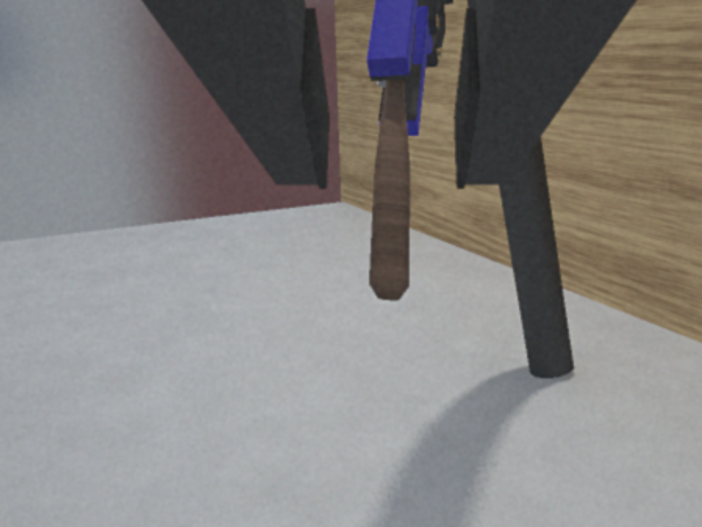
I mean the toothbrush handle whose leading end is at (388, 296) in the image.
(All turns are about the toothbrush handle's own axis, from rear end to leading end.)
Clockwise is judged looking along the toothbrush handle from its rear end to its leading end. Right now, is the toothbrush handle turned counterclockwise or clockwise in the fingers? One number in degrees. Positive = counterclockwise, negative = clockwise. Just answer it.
17
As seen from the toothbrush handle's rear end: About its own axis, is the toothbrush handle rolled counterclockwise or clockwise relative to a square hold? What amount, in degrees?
17° counterclockwise
